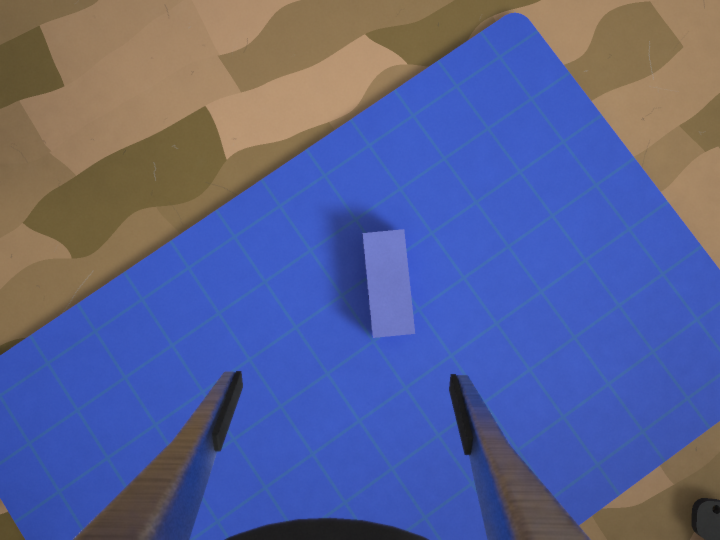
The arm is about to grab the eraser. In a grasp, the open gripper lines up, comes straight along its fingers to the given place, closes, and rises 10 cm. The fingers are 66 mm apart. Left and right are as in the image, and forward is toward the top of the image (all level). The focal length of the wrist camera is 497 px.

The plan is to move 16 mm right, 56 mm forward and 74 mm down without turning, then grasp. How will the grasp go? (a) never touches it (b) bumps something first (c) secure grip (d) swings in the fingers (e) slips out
a
